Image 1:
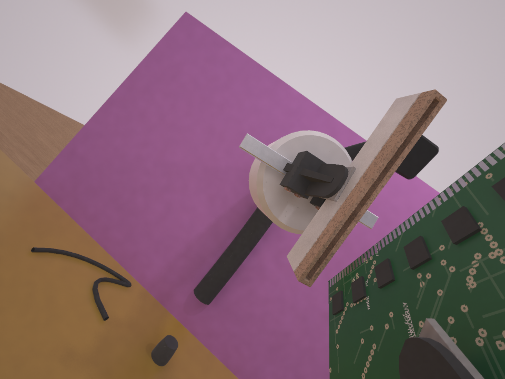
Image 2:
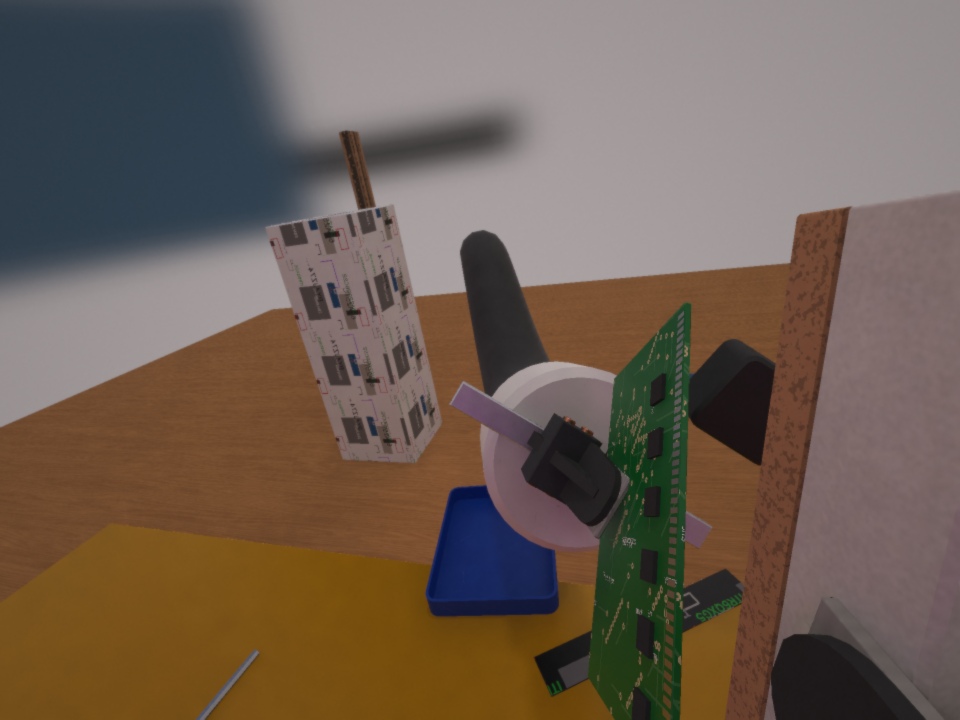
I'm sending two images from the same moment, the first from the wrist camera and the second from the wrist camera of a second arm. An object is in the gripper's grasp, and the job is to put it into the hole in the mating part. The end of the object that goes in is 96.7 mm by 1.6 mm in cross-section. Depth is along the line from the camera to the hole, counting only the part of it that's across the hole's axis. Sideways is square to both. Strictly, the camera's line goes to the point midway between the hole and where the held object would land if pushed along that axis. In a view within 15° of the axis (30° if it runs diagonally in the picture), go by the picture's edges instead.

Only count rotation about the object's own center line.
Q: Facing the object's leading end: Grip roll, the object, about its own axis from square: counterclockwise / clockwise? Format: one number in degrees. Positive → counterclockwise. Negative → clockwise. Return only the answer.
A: 17
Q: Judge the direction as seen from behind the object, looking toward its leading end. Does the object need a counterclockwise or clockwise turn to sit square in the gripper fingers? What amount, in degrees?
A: 17 deg counterclockwise
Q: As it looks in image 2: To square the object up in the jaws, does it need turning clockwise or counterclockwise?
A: Clockwise
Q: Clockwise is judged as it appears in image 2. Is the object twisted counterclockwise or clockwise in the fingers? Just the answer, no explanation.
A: Counterclockwise
